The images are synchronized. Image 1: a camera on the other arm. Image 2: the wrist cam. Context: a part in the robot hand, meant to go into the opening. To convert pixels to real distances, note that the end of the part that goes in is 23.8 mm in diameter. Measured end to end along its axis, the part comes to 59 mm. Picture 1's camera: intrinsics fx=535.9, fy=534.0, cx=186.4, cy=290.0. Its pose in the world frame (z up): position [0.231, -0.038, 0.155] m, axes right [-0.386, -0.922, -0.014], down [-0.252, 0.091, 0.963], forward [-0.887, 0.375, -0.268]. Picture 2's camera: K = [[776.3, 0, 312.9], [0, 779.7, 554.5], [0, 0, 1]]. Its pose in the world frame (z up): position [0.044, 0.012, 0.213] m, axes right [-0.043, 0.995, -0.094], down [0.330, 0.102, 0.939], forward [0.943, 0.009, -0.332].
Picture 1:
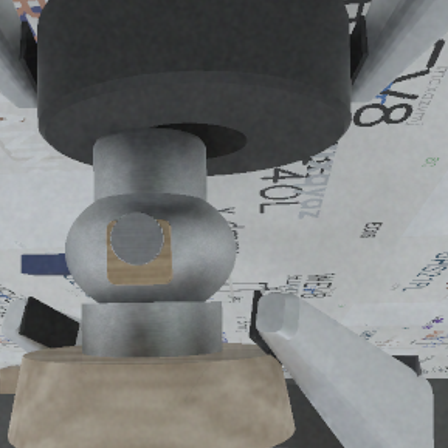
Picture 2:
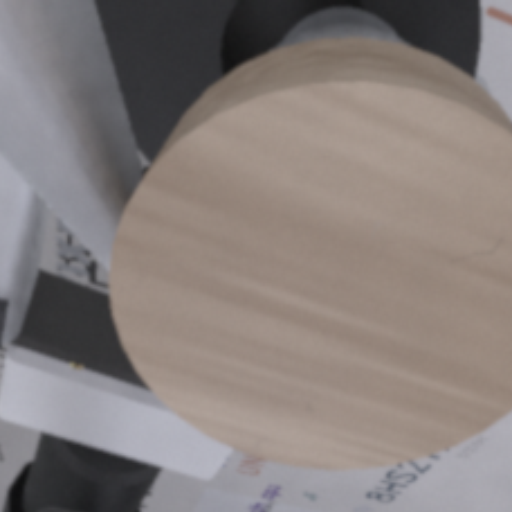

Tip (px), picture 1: (149, 145)
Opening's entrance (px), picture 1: (185, 143)
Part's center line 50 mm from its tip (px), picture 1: (153, 381)
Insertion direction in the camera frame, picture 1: [-0.02, -1.00, 0.03]
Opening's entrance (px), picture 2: (299, 63)
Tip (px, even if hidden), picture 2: (340, 84)
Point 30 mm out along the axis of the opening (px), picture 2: (294, 167)
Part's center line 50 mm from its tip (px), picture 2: (342, 278)
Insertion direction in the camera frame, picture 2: [0.01, -0.84, 0.54]
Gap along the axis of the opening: 0.2 mm
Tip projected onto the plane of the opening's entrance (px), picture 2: (340, 84)
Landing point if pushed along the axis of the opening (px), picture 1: (149, 144)
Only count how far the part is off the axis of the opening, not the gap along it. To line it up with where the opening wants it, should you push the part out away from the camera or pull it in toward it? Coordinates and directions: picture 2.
Pull in
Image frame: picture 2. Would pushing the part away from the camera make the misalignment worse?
Yes
